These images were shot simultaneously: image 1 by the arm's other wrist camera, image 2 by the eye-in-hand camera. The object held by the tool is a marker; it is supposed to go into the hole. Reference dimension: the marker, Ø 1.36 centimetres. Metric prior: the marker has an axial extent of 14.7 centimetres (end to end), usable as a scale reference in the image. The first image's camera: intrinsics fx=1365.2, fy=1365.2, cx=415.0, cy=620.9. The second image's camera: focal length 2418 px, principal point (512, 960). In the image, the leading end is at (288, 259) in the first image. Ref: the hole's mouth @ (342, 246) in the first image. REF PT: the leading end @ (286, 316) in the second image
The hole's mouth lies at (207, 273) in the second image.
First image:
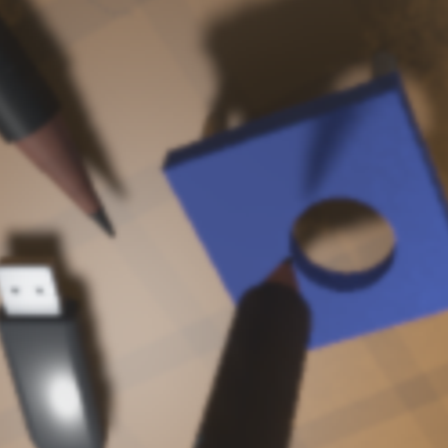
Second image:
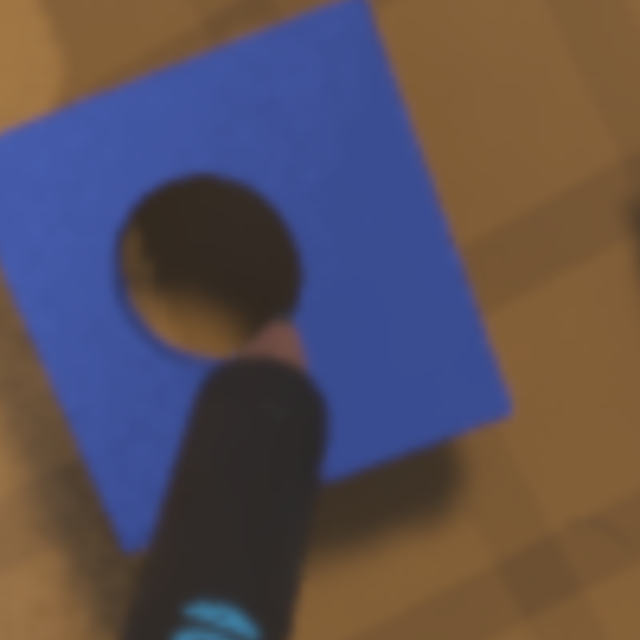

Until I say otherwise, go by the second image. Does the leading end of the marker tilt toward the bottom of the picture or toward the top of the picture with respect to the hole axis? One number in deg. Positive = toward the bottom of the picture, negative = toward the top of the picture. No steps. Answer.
-11.1

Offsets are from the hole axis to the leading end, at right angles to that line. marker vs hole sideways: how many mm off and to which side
9.4 mm, right

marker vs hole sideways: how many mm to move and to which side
9.4 mm, left

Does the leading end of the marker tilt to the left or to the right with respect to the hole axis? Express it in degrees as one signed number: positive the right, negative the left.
+0.8

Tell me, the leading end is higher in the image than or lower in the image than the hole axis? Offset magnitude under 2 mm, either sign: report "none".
Lower
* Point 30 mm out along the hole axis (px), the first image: (331, 336)
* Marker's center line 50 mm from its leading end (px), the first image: (259, 376)
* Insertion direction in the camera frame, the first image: [0.03, -0.73, 0.68]
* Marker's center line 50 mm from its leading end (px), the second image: (235, 521)
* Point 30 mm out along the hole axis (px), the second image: (171, 321)
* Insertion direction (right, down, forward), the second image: [0.00, -0.42, 0.91]
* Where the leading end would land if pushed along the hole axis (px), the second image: (294, 300)
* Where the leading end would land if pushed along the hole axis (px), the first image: (293, 232)

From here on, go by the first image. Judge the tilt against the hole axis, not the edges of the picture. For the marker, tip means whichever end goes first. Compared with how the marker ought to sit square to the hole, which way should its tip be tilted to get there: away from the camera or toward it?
Toward it

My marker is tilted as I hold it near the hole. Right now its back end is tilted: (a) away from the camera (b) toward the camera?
b
